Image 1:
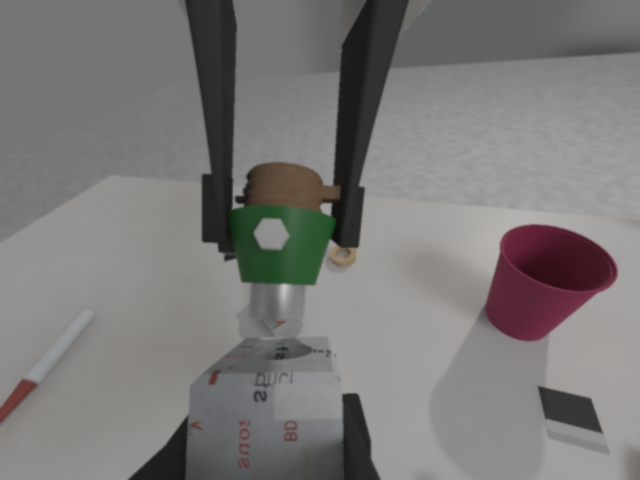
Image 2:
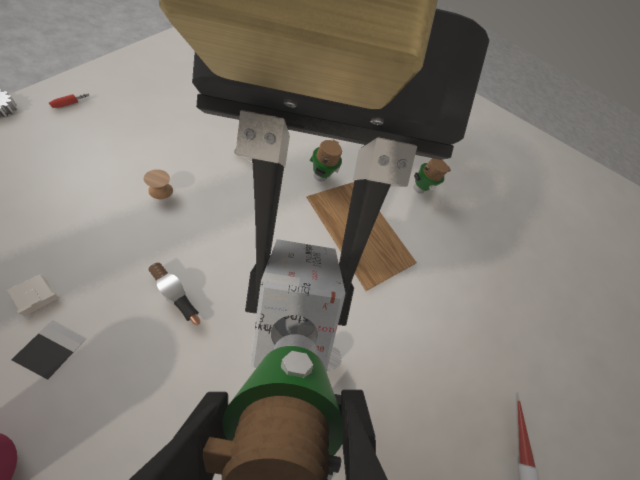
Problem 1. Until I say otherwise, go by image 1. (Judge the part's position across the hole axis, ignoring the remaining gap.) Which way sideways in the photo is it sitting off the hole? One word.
left
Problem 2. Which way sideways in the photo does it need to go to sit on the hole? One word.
right
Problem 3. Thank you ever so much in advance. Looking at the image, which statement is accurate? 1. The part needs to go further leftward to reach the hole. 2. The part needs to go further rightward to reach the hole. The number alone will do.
2
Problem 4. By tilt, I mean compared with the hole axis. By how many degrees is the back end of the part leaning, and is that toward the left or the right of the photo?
3°, toward the right.
